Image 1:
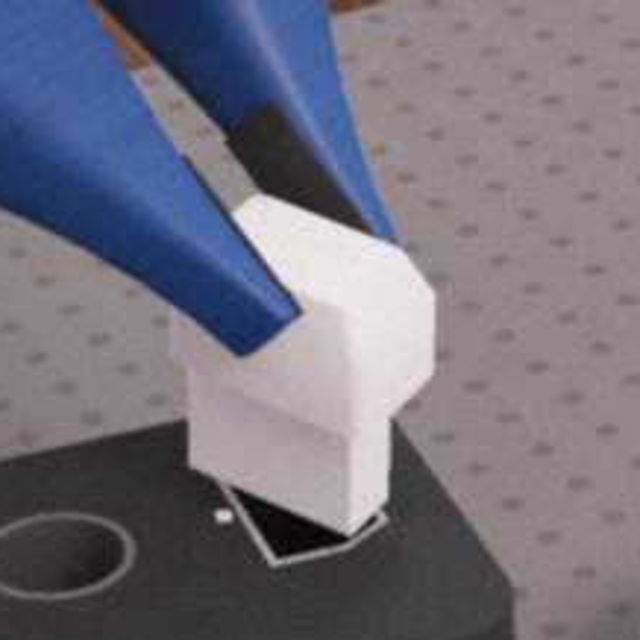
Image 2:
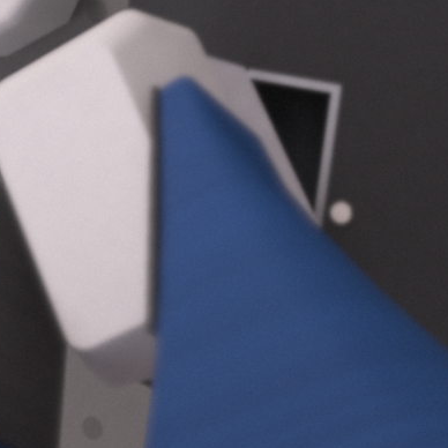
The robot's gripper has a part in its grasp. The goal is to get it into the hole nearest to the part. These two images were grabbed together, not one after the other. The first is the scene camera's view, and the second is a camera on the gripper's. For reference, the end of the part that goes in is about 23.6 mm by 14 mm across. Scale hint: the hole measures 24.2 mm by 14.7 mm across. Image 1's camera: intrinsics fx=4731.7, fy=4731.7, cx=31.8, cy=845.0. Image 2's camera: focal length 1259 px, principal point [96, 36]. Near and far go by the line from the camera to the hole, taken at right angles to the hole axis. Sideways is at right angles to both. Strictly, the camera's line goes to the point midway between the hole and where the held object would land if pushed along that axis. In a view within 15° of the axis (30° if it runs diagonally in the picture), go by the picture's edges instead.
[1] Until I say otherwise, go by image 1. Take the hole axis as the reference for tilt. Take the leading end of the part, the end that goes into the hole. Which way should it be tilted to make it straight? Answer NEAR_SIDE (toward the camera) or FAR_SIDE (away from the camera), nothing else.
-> NEAR_SIDE
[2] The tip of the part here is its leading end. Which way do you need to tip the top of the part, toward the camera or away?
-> away
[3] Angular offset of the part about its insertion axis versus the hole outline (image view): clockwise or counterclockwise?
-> counterclockwise
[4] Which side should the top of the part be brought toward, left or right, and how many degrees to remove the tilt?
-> Left, 3°
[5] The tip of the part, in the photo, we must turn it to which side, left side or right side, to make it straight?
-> right
